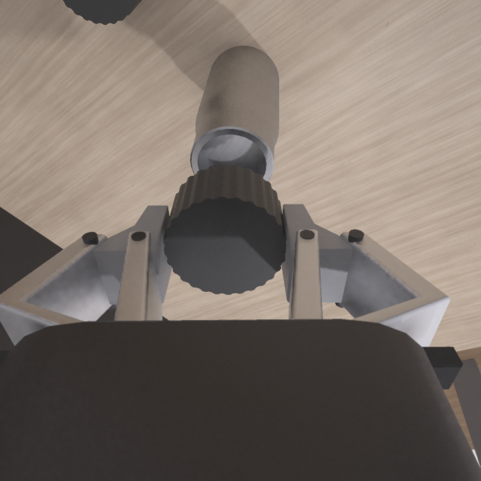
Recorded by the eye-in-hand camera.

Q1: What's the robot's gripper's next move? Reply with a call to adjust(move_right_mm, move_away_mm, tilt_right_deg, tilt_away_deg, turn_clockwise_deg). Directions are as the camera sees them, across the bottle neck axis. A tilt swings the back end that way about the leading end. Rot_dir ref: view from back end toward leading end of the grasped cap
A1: adjust(-1.0, -2.2, -3, 11, 0)

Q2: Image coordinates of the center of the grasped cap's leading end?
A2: [227, 214]

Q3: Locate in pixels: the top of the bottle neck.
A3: [231, 165]

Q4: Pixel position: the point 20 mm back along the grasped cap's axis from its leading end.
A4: [225, 245]

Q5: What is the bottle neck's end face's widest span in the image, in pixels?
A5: 81 px

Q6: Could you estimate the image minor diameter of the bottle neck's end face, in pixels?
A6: 67 px

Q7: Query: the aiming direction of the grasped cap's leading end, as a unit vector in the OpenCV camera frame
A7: [0.00, -0.60, 0.80]

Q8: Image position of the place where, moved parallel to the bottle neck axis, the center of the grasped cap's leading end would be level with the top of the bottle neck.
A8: [233, 169]
